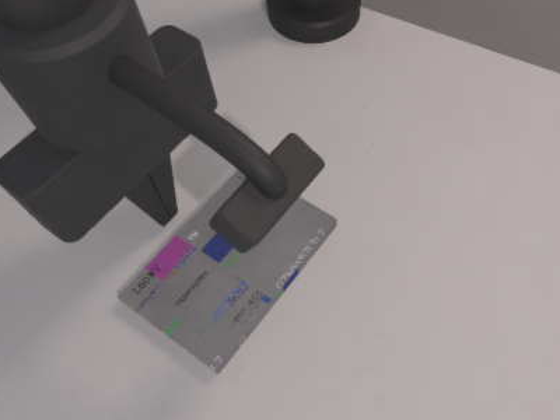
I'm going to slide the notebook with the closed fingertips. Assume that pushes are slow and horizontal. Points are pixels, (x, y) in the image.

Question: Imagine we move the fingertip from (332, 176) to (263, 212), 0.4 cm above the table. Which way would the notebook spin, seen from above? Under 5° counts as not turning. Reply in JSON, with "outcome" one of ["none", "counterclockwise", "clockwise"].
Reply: {"outcome": "counterclockwise"}
